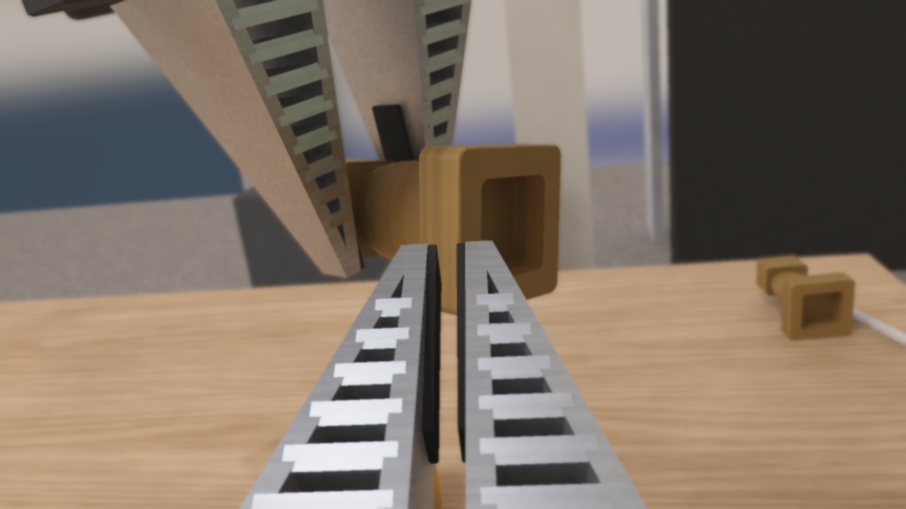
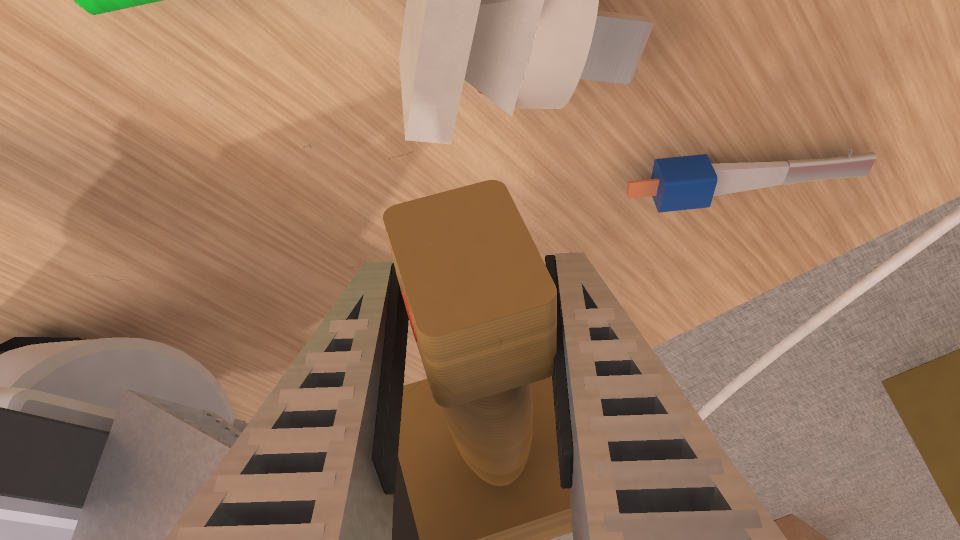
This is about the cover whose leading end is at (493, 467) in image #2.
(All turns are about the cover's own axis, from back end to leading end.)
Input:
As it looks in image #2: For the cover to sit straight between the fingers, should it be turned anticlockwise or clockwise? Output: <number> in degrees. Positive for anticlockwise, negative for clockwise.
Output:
-17

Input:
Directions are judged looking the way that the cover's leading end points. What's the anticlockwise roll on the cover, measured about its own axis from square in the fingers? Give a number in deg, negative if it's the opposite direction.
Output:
17

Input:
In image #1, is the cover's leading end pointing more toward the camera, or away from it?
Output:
toward

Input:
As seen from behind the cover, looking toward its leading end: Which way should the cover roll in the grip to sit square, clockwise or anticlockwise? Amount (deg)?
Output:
clockwise, 17°
